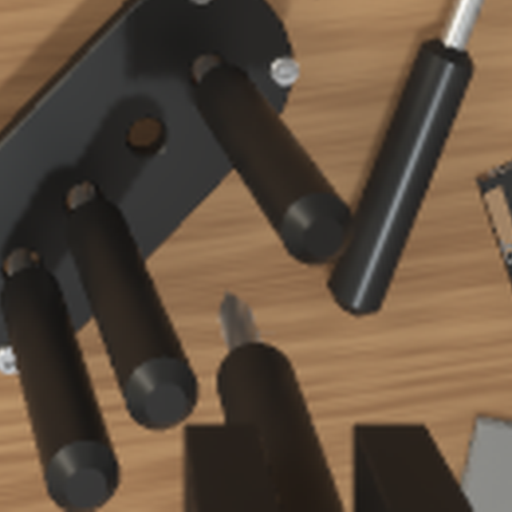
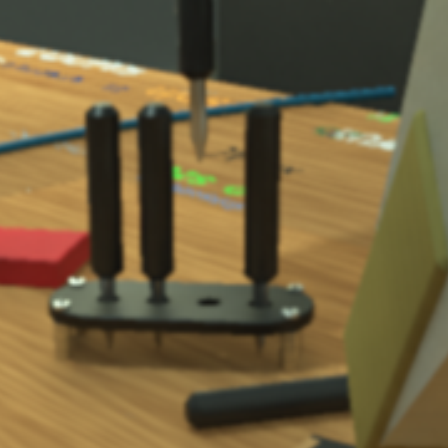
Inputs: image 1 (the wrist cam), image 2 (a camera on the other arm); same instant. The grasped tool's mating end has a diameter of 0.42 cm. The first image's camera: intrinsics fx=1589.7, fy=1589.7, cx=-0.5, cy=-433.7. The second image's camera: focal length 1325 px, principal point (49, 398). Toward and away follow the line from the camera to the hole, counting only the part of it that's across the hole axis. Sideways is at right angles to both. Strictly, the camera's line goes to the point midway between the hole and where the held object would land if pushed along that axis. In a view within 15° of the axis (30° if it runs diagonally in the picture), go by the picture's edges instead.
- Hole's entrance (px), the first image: (147, 138)
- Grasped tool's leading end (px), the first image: (227, 292)
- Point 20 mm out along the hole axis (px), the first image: (180, 199)
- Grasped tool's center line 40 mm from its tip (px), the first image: (285, 475)
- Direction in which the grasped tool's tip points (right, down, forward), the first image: [0.00, 0.00, 1.00]
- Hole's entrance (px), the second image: (208, 302)
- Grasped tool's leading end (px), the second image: (200, 163)
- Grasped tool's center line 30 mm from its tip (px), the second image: (195, 36)
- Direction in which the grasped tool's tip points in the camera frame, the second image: [0.07, 0.96, 0.26]
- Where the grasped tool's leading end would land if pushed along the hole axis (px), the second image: (200, 307)
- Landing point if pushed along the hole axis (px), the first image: (159, 163)
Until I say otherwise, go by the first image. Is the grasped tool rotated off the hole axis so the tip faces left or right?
Right
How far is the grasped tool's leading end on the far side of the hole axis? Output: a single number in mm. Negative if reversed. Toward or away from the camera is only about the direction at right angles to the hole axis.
4.3
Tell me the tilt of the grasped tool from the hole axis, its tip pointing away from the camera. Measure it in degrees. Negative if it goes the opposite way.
7
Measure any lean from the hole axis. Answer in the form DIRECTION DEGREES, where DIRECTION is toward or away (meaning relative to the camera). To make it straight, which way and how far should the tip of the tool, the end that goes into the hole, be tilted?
toward 7
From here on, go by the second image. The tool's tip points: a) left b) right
b
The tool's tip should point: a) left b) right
a
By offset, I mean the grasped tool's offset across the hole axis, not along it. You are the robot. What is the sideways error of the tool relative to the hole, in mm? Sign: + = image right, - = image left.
-2.0 mm
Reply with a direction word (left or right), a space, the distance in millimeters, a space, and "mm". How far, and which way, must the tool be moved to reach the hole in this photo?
right 2.0 mm
